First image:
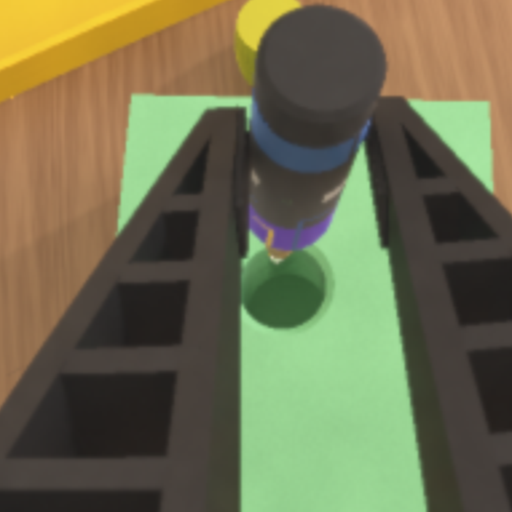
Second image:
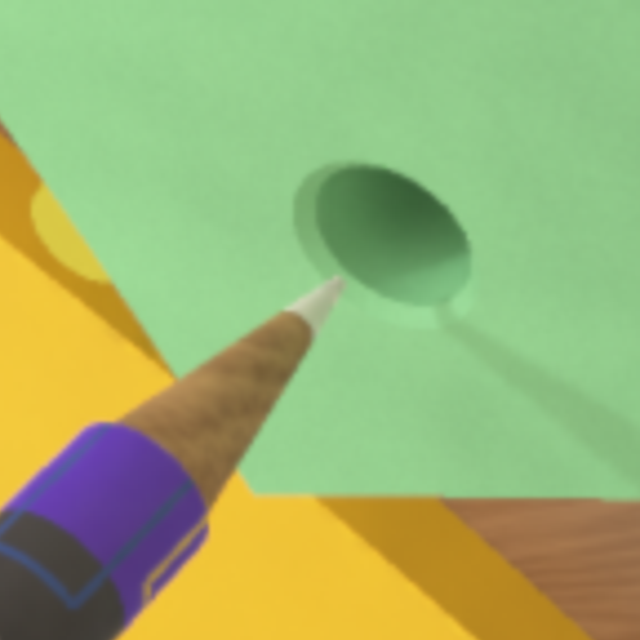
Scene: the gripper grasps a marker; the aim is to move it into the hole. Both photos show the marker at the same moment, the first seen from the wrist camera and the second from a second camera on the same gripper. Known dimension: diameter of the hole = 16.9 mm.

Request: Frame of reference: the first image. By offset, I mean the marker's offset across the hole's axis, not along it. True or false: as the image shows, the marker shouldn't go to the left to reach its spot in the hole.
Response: True
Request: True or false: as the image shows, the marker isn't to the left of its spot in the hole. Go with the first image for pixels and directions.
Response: False
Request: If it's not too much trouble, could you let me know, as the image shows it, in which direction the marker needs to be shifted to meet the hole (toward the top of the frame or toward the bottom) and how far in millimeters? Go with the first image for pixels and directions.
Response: Toward the bottom of the frame, 4 mm
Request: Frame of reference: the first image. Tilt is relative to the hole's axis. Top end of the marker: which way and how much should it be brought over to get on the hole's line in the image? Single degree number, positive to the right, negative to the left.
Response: -6°
